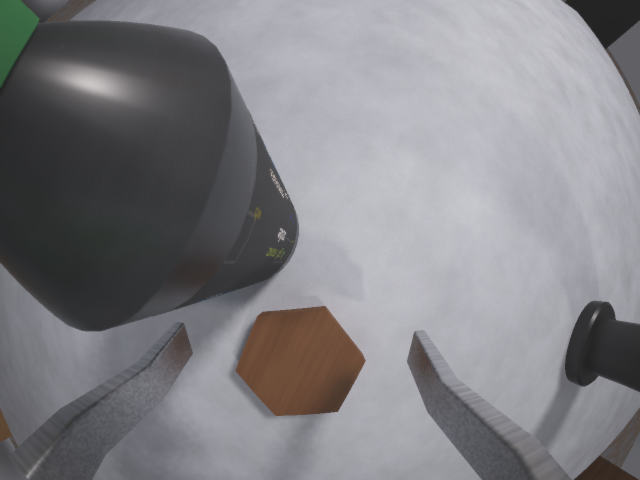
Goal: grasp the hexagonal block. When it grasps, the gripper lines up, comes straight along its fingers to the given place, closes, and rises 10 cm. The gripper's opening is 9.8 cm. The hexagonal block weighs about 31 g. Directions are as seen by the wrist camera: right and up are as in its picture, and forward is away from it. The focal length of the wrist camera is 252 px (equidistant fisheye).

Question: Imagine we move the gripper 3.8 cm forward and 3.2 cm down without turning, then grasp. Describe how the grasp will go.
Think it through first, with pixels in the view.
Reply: Open fingertips: (223, 363) and (383, 369)
Their height above the table: 0.8 cm
Way in: clear.
The fingers overlap it by 0.9 cm from their tips.
Width at the pads: 7.5 cm
Once gripped, the pads press on it about 10° from head-on.
Weight: about 31 g
Center of mass: (299, 364)
The pads can hold that.
Answer: It's held firmly, and lifts cleanly.

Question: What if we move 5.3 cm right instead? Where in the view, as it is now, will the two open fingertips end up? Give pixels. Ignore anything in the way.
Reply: (306, 349) and (504, 332)
